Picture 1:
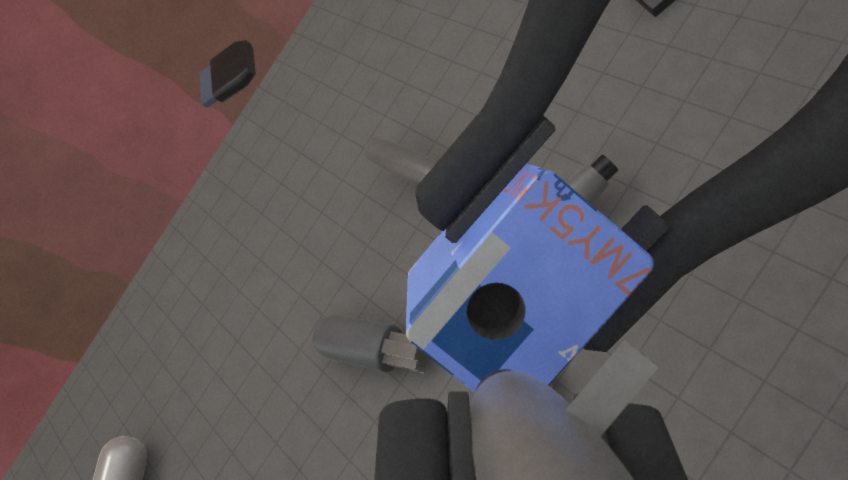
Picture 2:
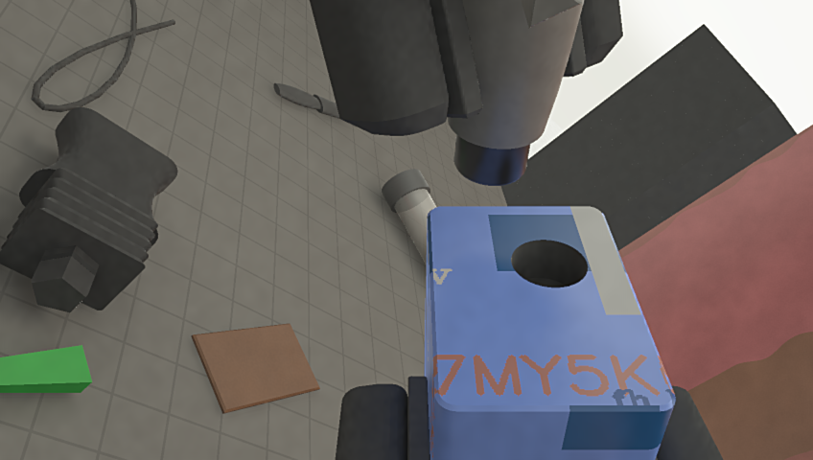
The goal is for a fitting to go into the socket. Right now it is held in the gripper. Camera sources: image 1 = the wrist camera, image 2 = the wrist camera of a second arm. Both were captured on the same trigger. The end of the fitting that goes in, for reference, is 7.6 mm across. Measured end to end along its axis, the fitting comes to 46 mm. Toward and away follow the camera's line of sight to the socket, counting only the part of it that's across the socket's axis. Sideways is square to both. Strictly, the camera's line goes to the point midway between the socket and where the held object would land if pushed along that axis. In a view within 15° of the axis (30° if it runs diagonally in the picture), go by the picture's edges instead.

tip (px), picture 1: (504, 398)
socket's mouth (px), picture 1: (496, 311)
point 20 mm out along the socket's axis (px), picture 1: (517, 359)
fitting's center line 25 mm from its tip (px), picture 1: (546, 477)
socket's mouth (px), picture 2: (549, 262)
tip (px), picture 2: (489, 164)
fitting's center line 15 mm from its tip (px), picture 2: (509, 30)
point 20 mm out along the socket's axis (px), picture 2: (577, 82)
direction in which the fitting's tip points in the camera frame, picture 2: [-0.04, 0.75, 0.67]
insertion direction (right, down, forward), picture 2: [0.00, 0.80, 0.60]
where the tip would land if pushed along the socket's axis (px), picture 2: (484, 223)
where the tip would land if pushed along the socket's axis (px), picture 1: (497, 377)

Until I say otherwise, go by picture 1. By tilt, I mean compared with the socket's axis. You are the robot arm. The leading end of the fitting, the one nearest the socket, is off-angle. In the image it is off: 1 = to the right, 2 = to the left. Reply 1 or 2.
2

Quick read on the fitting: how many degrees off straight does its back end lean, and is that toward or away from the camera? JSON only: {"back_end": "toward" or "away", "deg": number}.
{"back_end": "toward", "deg": 4}

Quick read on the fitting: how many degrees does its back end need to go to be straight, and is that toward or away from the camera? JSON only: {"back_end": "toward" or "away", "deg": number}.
{"back_end": "away", "deg": 4}

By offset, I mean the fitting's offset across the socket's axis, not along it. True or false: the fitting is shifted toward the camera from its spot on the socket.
False

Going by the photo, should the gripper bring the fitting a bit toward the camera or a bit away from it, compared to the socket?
A bit toward the camera, 8.6 mm.
